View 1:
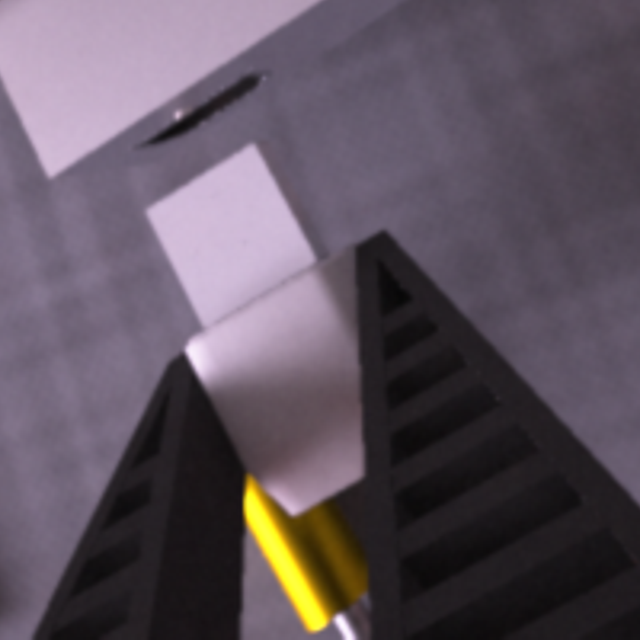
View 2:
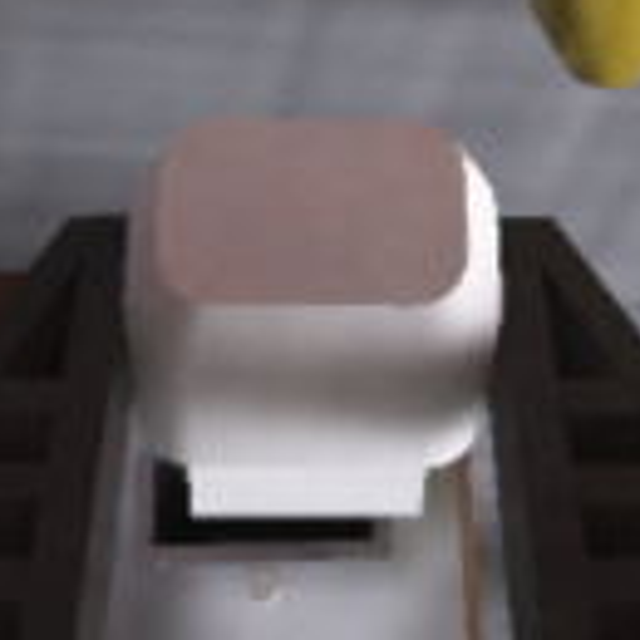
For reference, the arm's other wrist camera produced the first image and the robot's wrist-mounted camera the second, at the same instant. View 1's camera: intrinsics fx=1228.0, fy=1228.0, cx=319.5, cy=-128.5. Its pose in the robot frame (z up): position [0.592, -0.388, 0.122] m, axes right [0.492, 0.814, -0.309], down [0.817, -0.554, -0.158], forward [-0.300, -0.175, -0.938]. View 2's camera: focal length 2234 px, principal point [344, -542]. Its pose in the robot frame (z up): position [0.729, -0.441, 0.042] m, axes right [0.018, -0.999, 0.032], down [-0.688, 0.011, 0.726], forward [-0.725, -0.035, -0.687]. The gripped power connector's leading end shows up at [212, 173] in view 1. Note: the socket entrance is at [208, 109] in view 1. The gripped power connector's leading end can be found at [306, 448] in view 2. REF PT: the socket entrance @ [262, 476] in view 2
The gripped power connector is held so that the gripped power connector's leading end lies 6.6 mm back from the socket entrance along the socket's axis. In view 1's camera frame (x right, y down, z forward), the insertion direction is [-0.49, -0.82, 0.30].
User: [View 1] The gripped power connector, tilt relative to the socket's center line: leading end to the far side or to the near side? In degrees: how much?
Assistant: Near side, 0.8°
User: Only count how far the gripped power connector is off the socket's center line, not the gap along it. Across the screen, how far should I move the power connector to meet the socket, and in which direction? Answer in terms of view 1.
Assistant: 3.1 mm to the right
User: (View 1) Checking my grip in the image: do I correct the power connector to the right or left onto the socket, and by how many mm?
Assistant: Right, 3.1 mm
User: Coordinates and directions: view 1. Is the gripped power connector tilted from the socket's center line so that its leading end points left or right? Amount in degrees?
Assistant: 0.0°
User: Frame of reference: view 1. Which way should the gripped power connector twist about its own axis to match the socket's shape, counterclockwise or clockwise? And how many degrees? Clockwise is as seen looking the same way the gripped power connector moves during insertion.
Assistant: Counterclockwise, 1.7°
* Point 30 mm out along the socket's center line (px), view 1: [335, 347]
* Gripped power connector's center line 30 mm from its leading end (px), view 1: [340, 418]
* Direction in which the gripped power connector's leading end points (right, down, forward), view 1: [-0.49, -0.82, 0.29]
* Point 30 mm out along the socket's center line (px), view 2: [258, 298]
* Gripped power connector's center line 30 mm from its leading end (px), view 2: [312, 253]
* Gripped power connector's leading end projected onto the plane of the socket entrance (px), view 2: [306, 483]
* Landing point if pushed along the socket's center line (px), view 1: [186, 123]
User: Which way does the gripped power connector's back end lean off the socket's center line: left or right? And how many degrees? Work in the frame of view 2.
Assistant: Right, 0.3°
